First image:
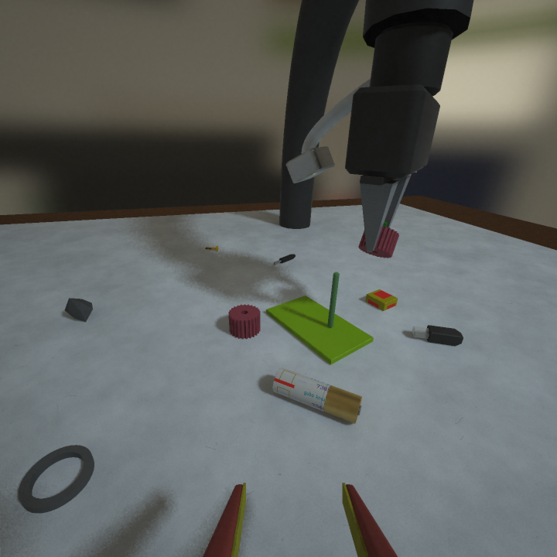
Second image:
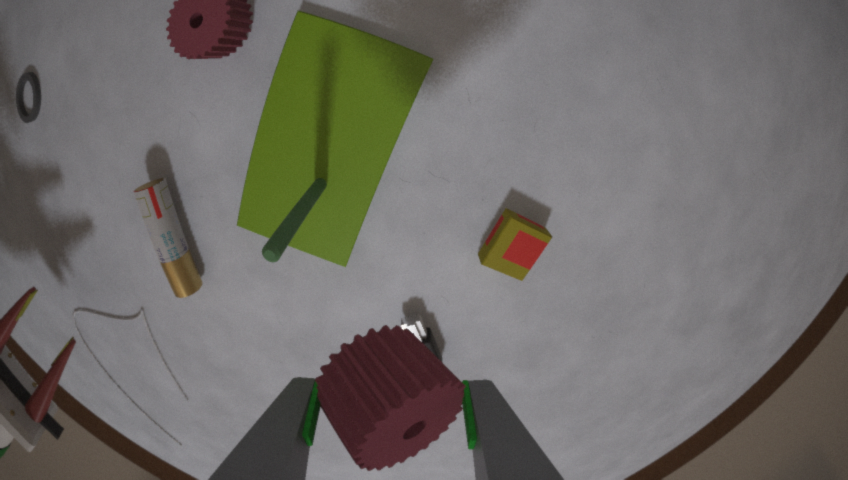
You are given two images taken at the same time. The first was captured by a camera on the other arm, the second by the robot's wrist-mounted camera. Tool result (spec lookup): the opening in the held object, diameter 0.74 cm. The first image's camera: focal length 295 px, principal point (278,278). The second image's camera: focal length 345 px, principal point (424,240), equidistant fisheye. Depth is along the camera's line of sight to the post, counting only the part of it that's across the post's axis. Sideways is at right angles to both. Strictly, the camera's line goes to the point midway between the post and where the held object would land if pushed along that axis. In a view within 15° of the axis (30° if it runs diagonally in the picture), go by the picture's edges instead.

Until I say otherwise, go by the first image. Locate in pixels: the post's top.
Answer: (336,272)
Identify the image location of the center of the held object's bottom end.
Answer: (374,251)
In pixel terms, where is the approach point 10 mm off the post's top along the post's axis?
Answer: (337,263)
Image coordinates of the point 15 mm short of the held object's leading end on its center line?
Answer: (379,238)
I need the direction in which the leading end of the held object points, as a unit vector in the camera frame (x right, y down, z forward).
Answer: [-0.35, 0.94, -0.06]
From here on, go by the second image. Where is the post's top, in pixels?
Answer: (269,255)
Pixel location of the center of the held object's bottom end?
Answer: (369,372)
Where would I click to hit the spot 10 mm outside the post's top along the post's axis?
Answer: (257,273)
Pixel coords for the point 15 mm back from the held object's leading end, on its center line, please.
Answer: (396,408)
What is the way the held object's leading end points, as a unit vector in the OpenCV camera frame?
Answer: [-0.59, -0.42, 0.69]
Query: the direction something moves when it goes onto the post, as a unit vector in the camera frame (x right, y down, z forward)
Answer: [-0.03, -0.47, 0.88]
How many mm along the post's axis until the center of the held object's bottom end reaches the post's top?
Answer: 19 mm
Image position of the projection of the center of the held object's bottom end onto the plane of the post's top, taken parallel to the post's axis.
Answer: (374,328)
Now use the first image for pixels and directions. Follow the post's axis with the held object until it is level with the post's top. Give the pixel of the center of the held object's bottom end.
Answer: (371,268)
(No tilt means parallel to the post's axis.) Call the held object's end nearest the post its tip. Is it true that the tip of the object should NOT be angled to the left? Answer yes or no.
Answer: yes
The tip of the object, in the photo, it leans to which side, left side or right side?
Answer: left
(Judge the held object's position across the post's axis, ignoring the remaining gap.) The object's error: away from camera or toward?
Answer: Away from the camera.
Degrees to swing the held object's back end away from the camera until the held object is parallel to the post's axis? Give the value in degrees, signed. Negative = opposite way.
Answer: -33
